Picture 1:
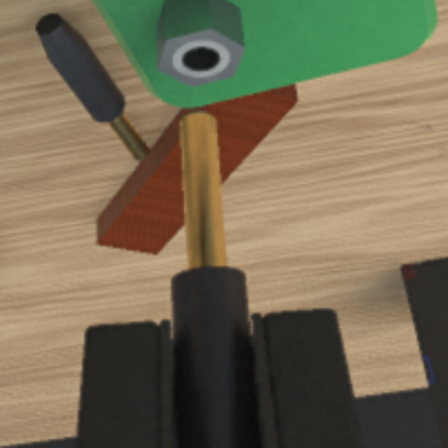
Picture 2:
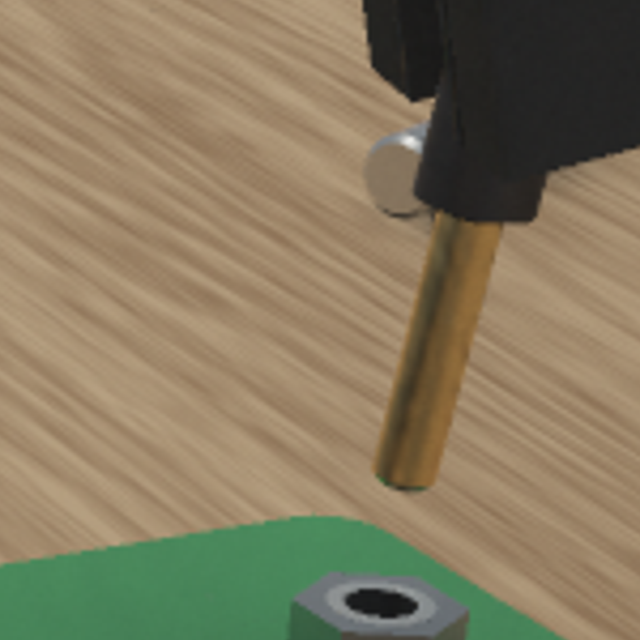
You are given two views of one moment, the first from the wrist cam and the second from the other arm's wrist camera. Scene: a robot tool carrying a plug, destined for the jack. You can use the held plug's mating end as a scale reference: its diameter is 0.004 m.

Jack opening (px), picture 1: (201, 59)
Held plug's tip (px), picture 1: (197, 117)
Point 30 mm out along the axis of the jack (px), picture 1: (219, 305)
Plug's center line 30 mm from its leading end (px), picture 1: (216, 411)
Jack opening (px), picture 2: (380, 604)
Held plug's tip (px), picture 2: (401, 483)
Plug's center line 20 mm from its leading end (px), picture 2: (482, 171)
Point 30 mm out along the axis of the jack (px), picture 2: (440, 139)
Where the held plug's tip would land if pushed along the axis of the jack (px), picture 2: (385, 609)
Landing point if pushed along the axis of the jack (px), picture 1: (193, 59)

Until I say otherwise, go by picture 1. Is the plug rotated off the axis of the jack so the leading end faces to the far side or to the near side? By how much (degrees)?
Near side, 7°

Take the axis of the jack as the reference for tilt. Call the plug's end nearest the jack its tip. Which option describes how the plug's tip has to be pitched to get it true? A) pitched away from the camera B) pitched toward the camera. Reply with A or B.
A
